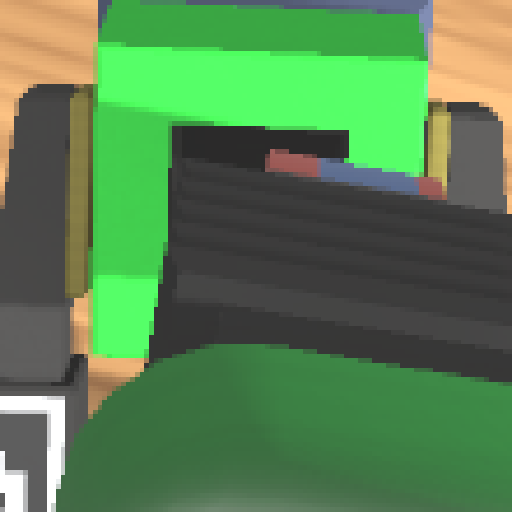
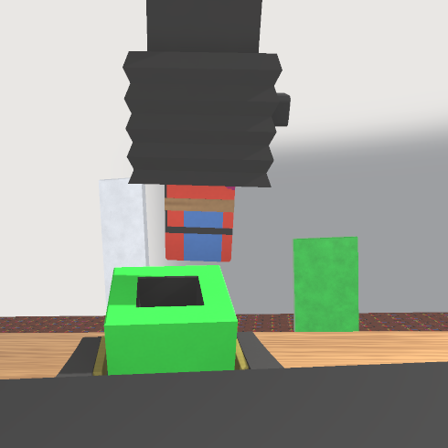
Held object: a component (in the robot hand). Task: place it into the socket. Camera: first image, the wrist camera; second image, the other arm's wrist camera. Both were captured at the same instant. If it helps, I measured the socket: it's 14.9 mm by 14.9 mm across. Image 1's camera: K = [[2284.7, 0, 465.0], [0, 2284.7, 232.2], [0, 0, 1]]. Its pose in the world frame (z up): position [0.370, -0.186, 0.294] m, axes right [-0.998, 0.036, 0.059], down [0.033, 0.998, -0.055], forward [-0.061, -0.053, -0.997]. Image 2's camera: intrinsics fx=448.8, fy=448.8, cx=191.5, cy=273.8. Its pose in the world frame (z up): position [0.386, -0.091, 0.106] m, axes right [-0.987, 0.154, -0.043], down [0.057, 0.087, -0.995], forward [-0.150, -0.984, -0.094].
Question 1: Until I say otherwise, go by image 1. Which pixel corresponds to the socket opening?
(256, 211)
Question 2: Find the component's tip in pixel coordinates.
(340, 243)
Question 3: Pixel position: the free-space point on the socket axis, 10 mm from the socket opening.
(254, 246)
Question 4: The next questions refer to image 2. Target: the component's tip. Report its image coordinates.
(199, 249)
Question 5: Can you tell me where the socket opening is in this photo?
(169, 290)
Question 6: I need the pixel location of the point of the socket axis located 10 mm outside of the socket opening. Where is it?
(168, 252)
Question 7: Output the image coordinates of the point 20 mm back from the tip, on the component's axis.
(201, 163)
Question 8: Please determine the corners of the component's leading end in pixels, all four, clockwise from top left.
(172, 237), (227, 239), (229, 262), (167, 260)
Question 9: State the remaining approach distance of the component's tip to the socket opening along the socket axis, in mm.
10.4 mm
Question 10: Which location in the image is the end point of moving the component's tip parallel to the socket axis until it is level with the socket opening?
(198, 288)
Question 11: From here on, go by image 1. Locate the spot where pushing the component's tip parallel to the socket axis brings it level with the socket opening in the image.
(338, 207)
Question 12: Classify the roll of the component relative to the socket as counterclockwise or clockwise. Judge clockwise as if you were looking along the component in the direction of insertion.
clockwise
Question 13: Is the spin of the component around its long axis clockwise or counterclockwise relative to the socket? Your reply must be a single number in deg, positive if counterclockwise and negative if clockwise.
-8
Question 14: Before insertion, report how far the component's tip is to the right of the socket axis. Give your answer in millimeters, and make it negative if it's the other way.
7.2
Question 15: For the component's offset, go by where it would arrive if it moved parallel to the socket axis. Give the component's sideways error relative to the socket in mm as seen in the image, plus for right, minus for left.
+7.2 mm
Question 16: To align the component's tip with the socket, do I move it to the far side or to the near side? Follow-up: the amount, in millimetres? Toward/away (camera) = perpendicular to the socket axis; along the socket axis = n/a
0.5 mm to the far side
